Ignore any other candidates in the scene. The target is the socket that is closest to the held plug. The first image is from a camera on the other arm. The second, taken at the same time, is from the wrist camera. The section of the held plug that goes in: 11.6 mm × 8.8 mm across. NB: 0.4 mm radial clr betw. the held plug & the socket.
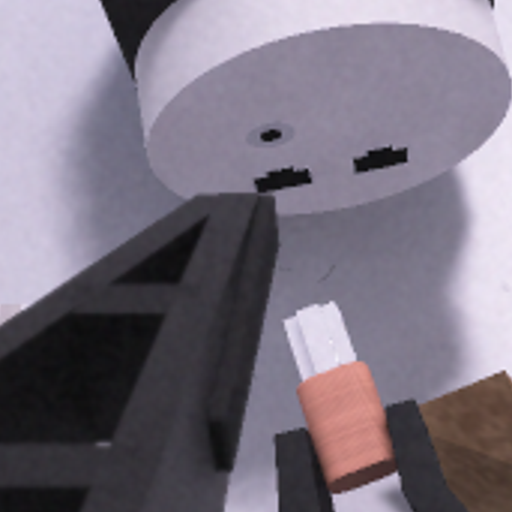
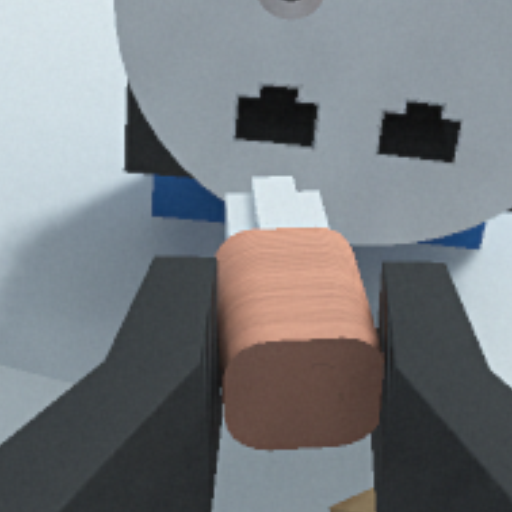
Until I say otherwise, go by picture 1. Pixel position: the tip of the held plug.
(311, 315)
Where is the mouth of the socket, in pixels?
(283, 181)
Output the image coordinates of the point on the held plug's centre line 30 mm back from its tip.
(355, 445)
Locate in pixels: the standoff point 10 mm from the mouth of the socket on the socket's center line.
(290, 220)
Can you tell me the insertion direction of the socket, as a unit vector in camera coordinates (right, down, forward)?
[-0.23, -0.87, 0.43]
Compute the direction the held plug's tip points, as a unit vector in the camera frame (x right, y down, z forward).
[-0.35, -0.84, 0.41]
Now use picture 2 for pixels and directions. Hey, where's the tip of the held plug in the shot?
(272, 215)
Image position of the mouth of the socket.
(276, 121)
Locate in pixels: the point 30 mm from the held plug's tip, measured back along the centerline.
(297, 354)
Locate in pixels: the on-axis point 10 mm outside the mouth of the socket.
(273, 147)
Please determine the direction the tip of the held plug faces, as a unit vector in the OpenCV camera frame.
[-0.10, -0.58, 0.81]
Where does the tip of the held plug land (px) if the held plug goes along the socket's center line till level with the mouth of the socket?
(279, 116)
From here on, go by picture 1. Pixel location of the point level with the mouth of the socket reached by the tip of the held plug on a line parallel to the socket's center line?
(284, 178)
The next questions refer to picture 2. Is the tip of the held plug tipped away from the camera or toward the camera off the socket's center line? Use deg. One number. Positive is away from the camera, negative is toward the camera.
-0.1
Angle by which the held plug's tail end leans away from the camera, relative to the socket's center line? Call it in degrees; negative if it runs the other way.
0.1
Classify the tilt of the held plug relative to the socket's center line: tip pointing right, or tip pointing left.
left
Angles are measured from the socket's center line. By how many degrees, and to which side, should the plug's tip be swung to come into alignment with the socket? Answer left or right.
6.9 degrees, right
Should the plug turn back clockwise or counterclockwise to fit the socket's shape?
clockwise
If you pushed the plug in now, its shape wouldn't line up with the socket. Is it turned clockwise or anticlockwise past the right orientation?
It's turned anticlockwise past it.
